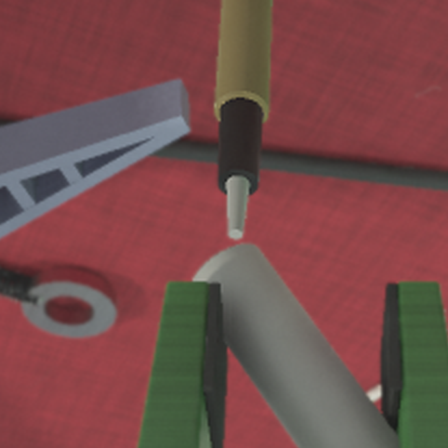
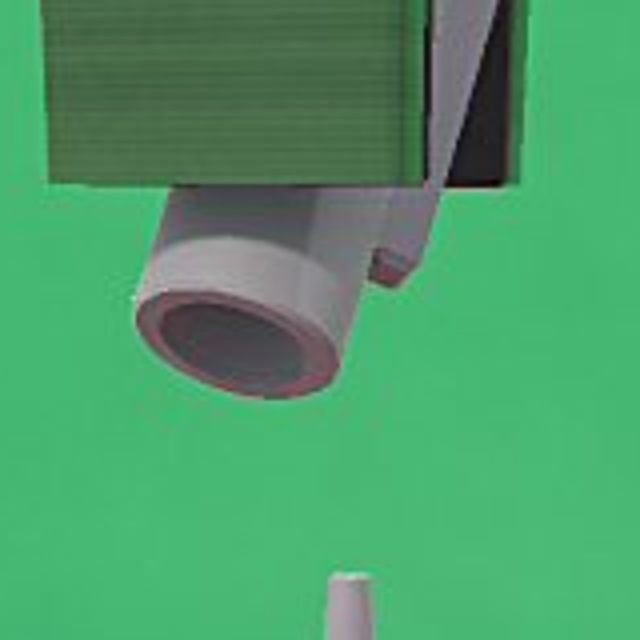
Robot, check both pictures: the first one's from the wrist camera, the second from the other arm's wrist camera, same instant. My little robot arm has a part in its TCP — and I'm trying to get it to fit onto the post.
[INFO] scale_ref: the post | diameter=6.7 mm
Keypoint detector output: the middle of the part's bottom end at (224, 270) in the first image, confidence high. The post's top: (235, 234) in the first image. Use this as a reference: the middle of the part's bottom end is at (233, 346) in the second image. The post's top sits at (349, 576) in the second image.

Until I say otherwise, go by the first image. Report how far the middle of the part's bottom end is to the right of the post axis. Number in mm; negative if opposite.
-1.2
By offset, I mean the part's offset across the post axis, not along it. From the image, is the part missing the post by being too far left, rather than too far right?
Yes
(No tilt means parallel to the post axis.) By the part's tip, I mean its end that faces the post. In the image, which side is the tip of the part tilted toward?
Left
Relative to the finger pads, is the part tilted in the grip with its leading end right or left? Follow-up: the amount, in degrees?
left, 33 deg
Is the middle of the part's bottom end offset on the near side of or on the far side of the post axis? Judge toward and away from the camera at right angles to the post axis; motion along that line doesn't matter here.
near side
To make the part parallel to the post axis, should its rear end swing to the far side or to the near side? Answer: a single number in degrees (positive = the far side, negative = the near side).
-5
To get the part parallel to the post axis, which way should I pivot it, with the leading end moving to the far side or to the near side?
far side
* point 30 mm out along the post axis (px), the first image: (226, 419)
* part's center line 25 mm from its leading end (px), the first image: (331, 419)
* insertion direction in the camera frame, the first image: [0.00, -0.82, 0.58]
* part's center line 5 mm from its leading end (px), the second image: (260, 257)
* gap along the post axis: 11.1 mm
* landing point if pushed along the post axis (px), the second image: (232, 573)
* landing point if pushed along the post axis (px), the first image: (228, 206)
